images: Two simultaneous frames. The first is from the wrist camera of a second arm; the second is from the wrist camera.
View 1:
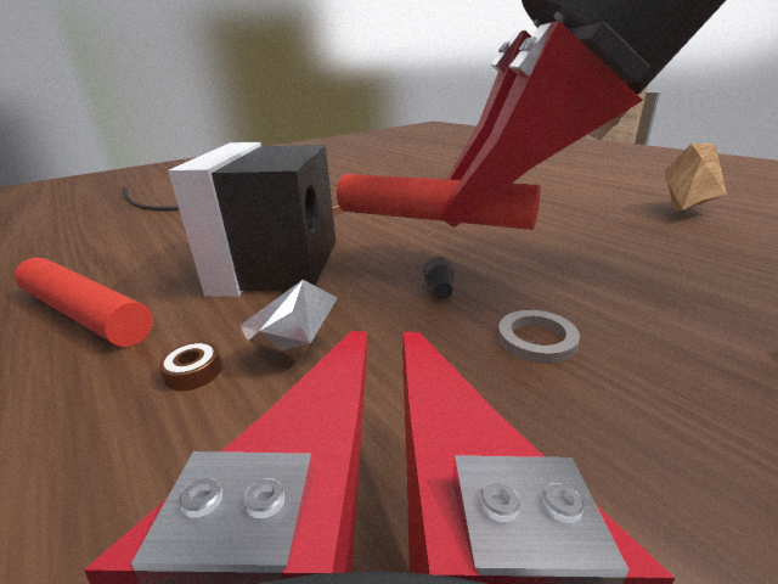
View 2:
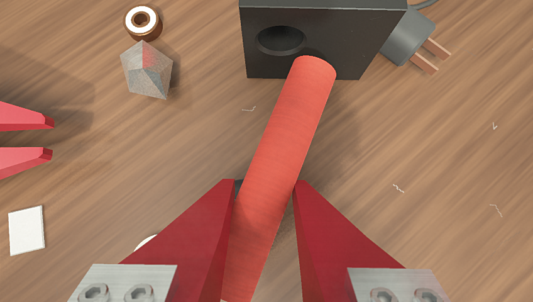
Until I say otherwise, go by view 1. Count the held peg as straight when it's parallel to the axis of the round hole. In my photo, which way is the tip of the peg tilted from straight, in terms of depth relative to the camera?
Away from the camera
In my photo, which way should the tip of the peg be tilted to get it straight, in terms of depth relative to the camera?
Toward the camera
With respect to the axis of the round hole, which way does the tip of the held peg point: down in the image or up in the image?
up
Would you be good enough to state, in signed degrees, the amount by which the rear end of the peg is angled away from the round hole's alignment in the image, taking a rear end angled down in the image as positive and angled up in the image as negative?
+5°
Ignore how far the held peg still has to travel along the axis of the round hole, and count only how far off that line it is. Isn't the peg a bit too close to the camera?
No
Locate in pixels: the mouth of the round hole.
(311, 209)
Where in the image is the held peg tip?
(346, 192)
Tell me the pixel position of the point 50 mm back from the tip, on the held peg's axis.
(432, 199)
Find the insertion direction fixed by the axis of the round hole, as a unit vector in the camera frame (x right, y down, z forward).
[-1.00, 0.00, 0.08]
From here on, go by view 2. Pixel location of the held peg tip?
(314, 70)
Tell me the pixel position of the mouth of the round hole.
(280, 42)
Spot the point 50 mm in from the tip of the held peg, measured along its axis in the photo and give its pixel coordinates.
(273, 171)
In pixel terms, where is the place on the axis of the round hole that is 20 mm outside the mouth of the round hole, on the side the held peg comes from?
(280, 81)
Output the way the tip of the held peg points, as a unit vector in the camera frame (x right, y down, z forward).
[0.37, -0.90, 0.22]
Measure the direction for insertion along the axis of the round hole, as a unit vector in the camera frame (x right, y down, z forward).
[0.02, -0.98, 0.22]
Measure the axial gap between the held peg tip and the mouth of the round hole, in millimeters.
16.2 mm
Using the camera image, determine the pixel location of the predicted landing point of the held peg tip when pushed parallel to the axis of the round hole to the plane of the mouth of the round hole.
(313, 37)
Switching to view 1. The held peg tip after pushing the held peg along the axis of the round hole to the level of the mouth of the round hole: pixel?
(317, 193)
